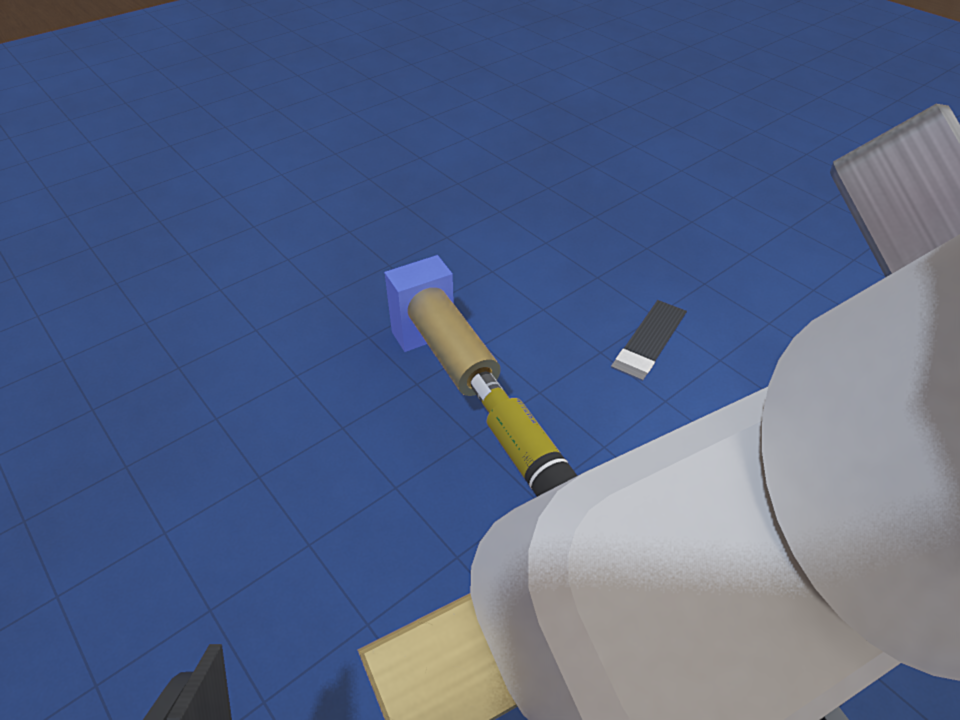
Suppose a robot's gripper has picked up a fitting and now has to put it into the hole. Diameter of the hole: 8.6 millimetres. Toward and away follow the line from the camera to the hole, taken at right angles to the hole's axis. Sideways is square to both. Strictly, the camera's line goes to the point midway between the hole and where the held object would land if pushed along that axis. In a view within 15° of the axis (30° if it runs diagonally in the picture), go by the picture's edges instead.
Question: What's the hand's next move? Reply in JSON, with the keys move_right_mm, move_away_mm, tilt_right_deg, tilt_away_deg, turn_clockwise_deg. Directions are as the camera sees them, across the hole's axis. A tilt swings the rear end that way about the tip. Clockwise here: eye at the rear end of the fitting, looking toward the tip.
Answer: {"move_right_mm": 0.1, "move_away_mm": -0.2, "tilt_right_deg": 0, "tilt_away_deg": 0, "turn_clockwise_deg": 0}
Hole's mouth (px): [479, 377]
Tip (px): [481, 380]
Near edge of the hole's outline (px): [474, 371]
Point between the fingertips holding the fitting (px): [592, 549]
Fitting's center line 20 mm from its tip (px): [513, 425]
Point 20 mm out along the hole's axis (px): [511, 422]
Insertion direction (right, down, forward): [-0.47, -0.64, 0.61]
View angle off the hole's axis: 53.5 degrees
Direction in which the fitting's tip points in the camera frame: [-0.47, -0.64, 0.61]
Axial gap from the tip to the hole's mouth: 0.0010 m
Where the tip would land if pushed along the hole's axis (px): [479, 378]
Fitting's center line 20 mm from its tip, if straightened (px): [513, 425]
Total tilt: 0.1 degrees
